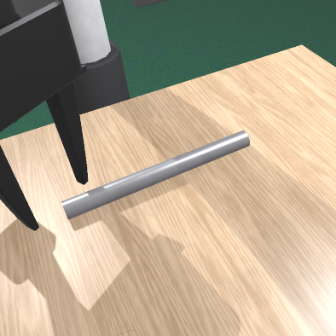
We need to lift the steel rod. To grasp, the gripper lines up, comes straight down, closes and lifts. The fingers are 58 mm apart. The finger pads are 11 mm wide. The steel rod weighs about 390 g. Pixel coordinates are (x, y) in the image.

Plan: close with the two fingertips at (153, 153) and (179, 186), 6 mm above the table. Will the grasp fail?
No
